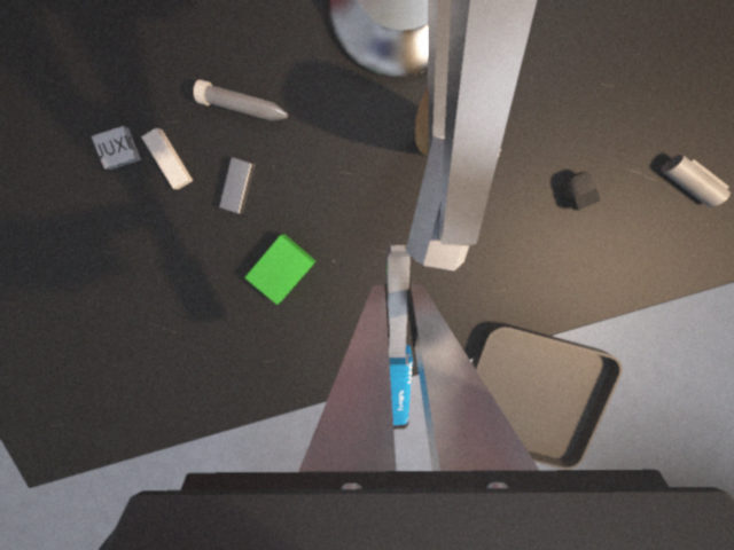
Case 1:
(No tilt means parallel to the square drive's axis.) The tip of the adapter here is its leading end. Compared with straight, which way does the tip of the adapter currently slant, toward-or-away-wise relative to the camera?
Toward the camera
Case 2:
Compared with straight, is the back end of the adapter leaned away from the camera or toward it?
Away from the camera
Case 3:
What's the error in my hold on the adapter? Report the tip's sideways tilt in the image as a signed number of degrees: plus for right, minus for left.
-10°
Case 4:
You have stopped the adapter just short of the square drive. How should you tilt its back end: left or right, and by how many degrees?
Left, 10°
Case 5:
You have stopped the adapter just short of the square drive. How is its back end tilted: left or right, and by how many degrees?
Right, 10°
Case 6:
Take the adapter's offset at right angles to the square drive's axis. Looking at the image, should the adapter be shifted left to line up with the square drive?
Yes
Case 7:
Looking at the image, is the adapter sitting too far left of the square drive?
No
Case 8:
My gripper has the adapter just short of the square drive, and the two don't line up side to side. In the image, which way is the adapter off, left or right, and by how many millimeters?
Right, 14.8 mm
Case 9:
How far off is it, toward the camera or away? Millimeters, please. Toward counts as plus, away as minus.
+11.6 mm
